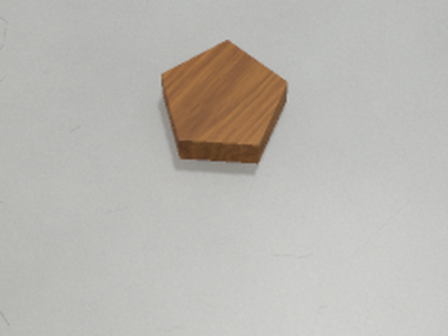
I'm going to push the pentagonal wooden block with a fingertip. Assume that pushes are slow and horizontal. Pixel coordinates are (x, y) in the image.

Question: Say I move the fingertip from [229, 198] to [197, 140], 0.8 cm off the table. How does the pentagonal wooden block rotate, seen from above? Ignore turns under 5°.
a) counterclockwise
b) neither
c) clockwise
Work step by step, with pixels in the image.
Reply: In the image, it goes mostly up.
The center of mass is at [222, 105].
The push's line passes left of the center of mass.
Pushing up, left of the center of mass, turns it clockwise.
Answer: c
